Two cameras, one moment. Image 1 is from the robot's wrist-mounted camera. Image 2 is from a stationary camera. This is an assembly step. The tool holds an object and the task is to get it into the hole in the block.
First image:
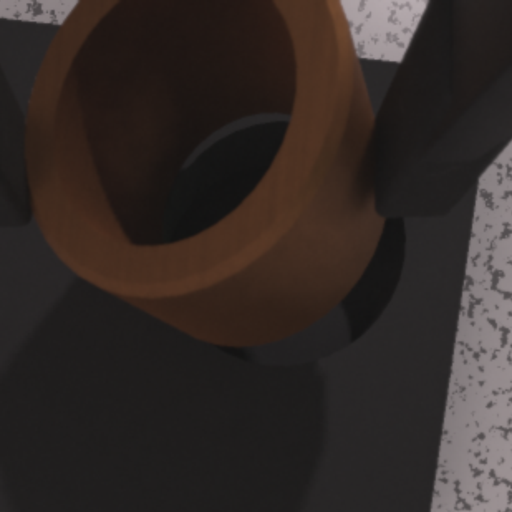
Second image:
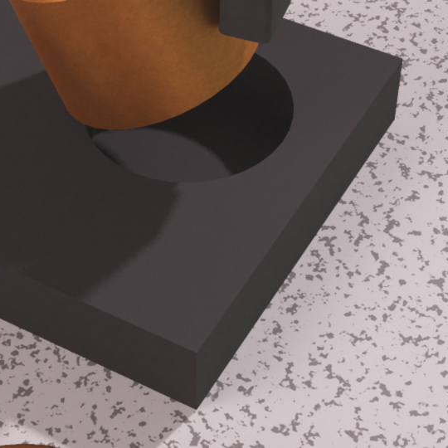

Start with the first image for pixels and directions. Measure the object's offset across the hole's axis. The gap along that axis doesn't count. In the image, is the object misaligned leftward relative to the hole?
Yes
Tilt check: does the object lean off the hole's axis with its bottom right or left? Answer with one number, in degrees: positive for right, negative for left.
21
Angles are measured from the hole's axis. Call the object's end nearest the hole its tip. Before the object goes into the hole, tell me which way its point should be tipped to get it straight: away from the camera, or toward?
Toward
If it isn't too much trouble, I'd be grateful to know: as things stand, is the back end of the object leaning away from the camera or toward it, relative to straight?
Toward
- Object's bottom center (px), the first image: (250, 213)
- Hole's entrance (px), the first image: (281, 243)
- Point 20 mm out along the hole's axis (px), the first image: (300, 182)
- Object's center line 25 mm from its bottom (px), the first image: (178, 126)
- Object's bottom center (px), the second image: (160, 58)
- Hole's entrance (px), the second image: (187, 106)
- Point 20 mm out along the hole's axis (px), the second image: (187, 21)
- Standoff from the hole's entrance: 8.9 mm
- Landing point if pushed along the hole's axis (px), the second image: (161, 95)
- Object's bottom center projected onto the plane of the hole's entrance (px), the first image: (246, 237)
